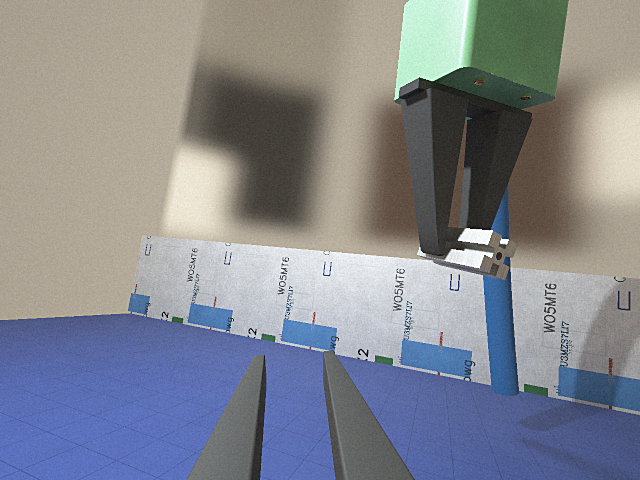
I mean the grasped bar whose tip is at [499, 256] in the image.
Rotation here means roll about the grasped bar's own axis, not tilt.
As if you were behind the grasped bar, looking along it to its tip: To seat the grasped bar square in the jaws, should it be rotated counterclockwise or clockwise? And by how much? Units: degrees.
17 deg clockwise
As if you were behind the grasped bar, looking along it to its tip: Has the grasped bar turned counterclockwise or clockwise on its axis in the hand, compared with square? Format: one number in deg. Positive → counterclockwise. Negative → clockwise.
17
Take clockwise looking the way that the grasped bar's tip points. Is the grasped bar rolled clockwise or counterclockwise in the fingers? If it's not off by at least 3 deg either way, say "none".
counterclockwise
